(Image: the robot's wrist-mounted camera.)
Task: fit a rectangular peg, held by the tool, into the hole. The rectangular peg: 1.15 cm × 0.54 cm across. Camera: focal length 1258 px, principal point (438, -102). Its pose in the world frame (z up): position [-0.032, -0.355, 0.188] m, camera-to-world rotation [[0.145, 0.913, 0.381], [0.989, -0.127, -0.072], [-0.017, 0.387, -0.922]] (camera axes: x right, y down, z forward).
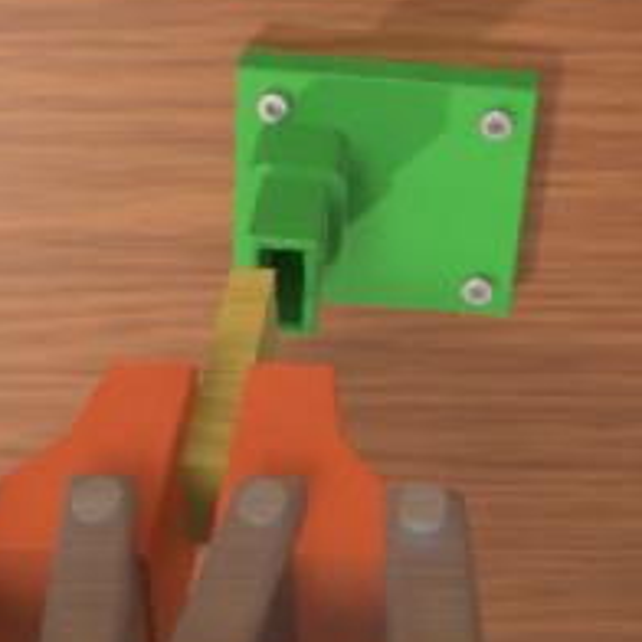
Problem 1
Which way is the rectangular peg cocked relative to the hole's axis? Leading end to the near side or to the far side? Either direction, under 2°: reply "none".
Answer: none
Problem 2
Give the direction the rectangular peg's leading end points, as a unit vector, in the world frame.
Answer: [0.00, 0.00, -1.00]
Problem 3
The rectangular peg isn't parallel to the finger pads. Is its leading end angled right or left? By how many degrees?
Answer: 0°
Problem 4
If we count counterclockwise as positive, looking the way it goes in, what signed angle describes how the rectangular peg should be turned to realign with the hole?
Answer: -4°
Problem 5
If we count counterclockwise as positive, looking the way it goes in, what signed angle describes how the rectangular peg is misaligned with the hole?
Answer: 4°
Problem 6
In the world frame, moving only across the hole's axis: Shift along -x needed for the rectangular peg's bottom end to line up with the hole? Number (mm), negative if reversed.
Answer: -1
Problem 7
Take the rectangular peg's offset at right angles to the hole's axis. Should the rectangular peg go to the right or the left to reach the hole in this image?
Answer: The right
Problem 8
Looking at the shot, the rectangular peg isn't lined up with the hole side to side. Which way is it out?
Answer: Left
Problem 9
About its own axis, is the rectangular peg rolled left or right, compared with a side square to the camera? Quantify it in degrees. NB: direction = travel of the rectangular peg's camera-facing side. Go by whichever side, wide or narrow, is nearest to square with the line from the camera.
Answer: left, 13°
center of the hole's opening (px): (280, 289)
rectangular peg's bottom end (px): (254, 304)
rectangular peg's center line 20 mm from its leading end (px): (228, 425)
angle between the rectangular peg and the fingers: 0°
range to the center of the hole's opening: 17.3 cm
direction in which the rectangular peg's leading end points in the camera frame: [0.02, -0.39, 0.92]
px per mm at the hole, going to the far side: 6.1
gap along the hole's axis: 3 mm
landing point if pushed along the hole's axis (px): (258, 287)
